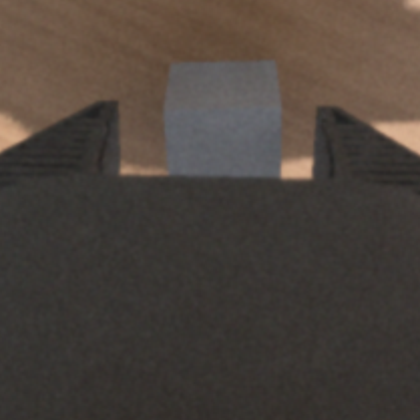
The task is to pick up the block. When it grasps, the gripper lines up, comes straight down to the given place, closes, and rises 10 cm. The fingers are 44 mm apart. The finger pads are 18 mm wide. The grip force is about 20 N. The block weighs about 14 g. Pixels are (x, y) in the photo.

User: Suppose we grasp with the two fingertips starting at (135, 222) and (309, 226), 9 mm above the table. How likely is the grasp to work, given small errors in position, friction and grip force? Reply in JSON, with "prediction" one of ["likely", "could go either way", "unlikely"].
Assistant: {"prediction": "unlikely"}
